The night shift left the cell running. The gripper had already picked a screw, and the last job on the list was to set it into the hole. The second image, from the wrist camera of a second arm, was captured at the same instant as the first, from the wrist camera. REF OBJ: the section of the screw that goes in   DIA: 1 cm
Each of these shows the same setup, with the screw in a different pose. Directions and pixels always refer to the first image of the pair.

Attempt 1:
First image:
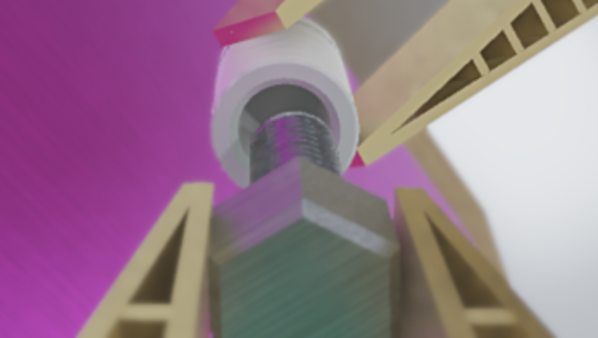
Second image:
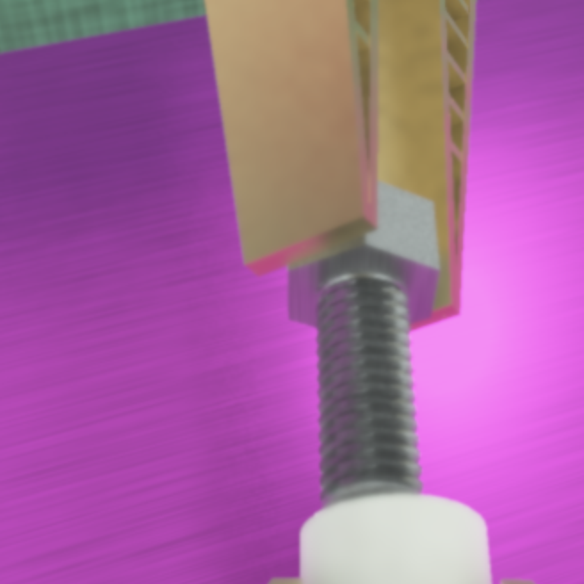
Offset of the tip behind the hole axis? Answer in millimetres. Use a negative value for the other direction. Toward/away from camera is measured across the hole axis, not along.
2
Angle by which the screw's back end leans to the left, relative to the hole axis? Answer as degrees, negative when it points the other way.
0
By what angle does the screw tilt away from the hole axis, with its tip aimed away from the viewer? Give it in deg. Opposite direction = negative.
-1
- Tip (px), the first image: [293, 151]
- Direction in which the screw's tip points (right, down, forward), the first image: [-0.03, -0.17, 0.99]

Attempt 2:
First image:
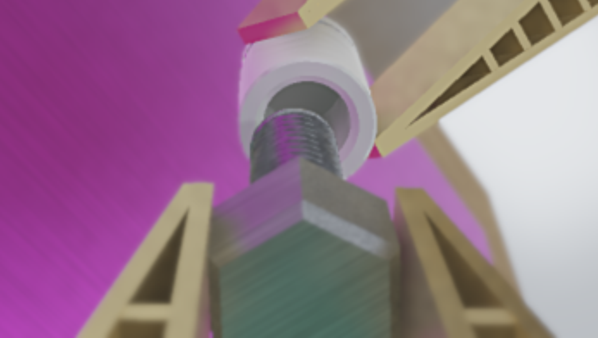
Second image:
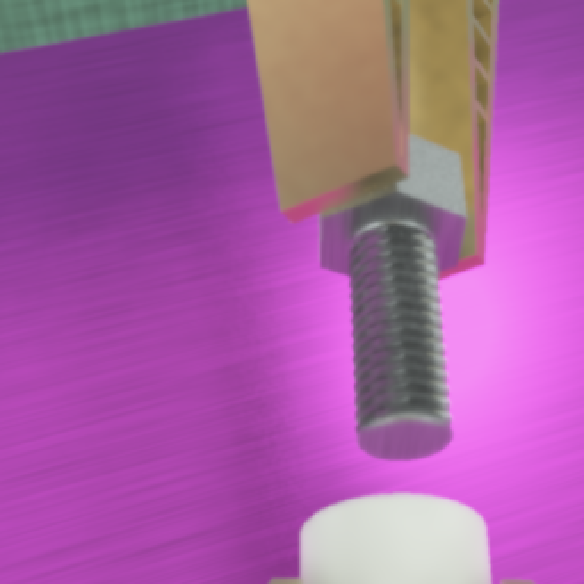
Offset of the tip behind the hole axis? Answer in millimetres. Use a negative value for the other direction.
-1
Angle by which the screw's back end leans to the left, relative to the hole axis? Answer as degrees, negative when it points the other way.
0
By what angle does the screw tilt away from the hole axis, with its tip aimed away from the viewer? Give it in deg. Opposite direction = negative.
-1
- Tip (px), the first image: [293, 148]
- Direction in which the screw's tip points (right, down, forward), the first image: [-0.03, -0.18, 0.98]

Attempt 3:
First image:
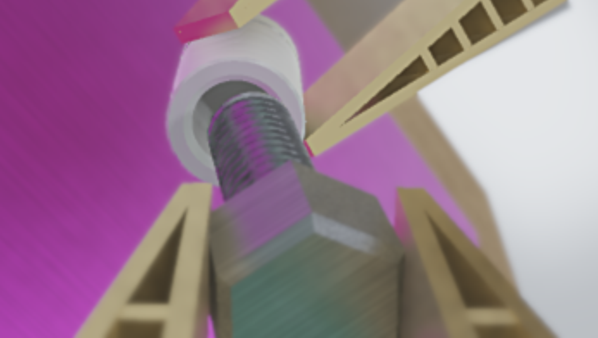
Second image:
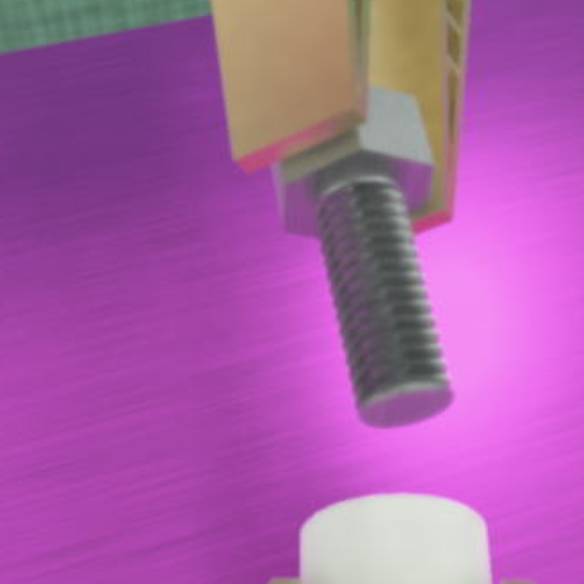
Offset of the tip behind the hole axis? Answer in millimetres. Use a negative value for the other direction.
-3
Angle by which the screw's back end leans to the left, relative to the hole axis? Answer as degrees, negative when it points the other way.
-10
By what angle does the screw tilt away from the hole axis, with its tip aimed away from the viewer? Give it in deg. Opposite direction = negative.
-5
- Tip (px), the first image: [250, 131]
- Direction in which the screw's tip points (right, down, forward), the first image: [-0.20, -0.26, 0.94]

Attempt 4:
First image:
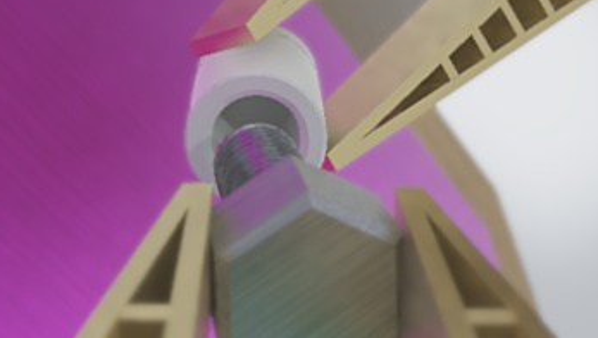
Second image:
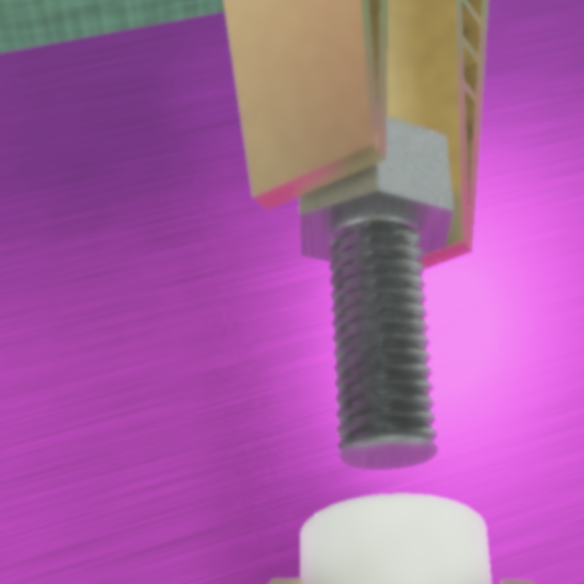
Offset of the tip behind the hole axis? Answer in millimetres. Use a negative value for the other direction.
0
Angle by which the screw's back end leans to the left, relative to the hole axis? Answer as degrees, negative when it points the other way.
-8
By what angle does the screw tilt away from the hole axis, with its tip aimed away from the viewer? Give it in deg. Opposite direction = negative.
4
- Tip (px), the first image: [256, 164]
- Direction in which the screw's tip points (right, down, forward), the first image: [-0.18, -0.11, 0.98]

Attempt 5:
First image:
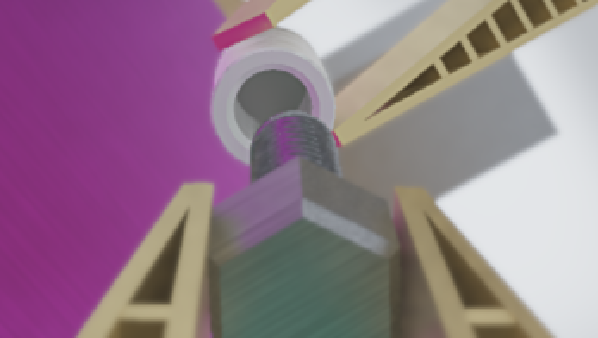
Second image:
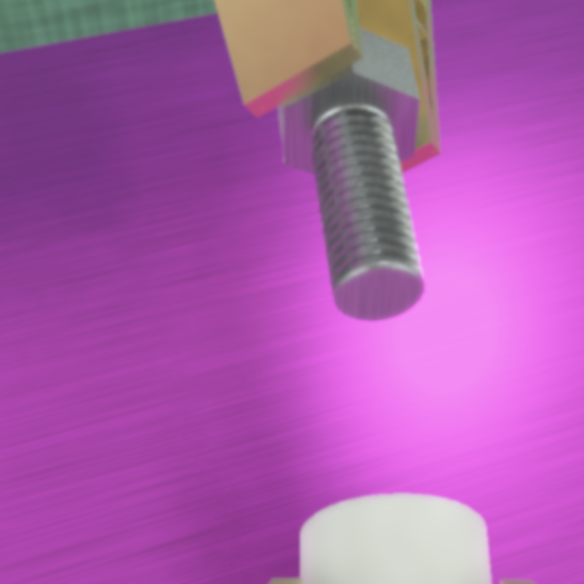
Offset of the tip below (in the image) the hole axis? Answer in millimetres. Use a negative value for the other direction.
-1
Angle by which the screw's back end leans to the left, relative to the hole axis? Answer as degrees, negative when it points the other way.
1
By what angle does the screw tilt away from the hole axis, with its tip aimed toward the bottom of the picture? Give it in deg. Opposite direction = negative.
-7
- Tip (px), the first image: [293, 151]
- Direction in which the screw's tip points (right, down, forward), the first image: [-0.03, -0.17, 0.99]

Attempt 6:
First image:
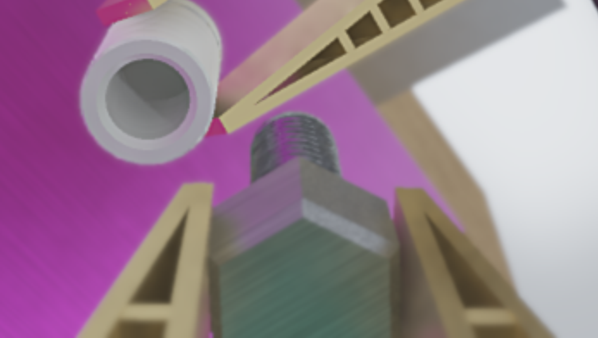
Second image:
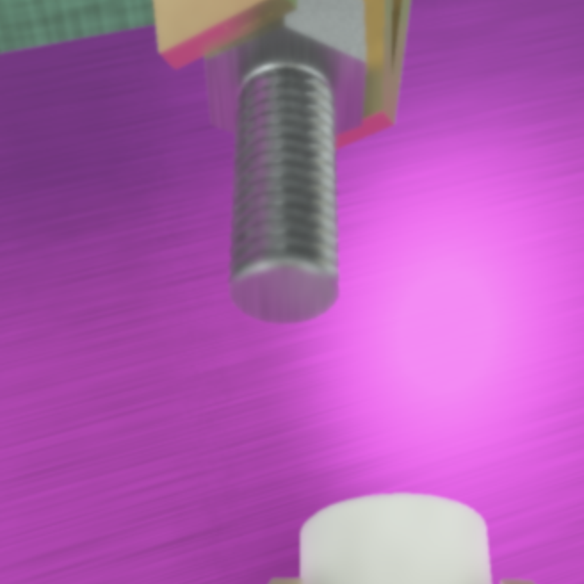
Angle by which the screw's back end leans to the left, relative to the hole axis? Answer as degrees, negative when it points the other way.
0
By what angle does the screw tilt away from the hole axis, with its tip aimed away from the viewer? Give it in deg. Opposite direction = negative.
0
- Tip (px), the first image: [293, 151]
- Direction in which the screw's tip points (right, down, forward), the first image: [-0.03, -0.17, 0.99]
